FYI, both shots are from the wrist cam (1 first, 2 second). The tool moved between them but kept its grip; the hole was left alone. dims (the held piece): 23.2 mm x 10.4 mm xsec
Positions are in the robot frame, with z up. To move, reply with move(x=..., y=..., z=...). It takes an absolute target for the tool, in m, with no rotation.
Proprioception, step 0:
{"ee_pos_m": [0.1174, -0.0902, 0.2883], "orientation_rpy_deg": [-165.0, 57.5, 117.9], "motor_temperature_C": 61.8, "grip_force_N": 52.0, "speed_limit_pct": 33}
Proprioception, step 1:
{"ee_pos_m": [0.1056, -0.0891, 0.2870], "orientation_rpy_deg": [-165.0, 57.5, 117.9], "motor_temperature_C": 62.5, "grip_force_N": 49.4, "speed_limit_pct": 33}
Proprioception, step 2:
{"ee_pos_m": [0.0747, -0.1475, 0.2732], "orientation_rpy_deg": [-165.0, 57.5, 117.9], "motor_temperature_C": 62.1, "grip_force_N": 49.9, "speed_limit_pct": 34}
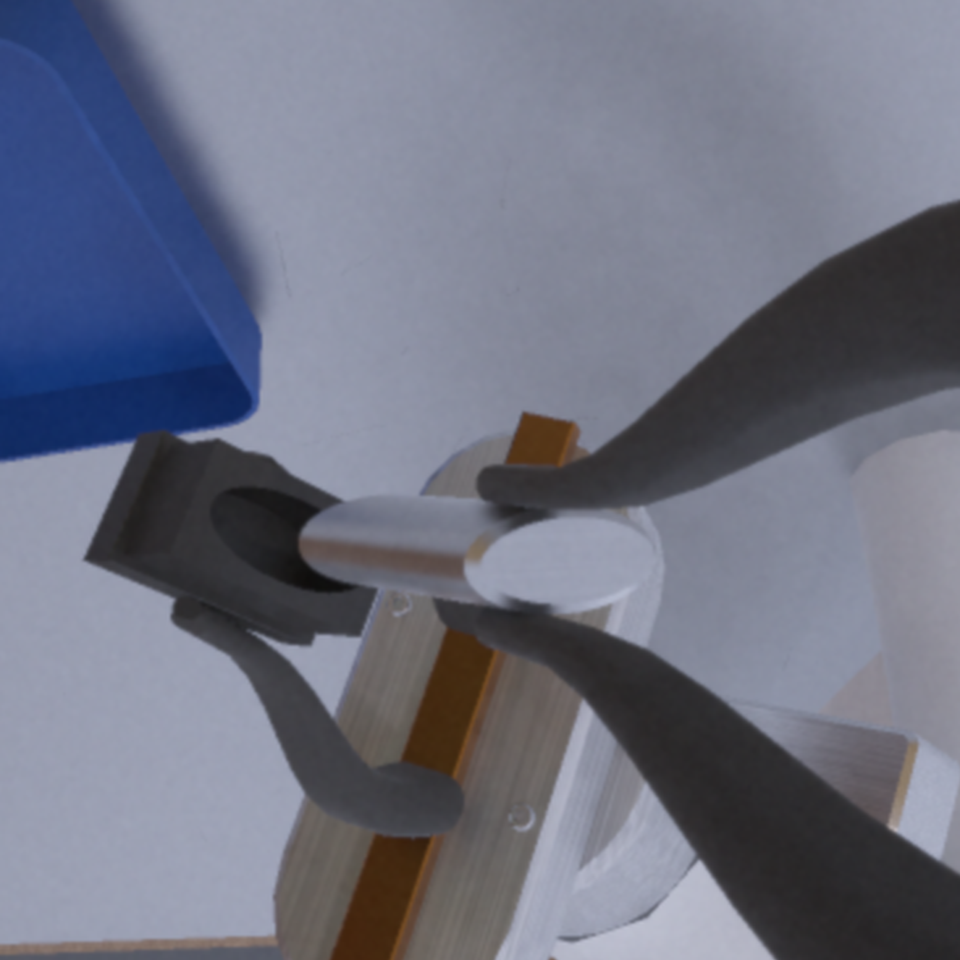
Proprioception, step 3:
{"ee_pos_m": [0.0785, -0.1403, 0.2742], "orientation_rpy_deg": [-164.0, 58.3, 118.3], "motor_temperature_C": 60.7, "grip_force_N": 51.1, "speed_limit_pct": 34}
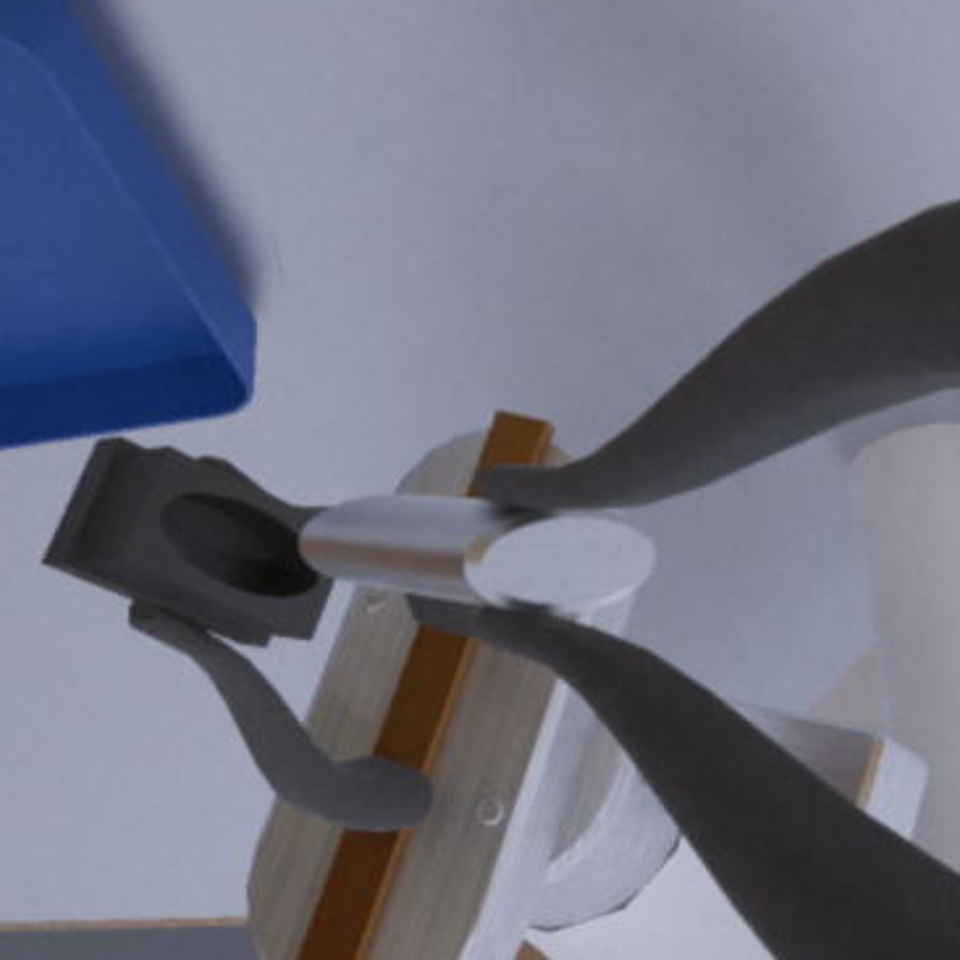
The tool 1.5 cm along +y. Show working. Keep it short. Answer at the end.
Now at [0.0785, -0.1403, 0.2742]
Move by [0.0000, 0.0150, 0.0000]
x: 0.0785 + 0.0000 = 0.0785
y: -0.1403 + 0.0150 = -0.1253
z: 0.2742 + 0.0000 = 0.2742
So: move(x=0.0785, y=-0.1253, z=0.2742)

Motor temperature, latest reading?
60.7 C
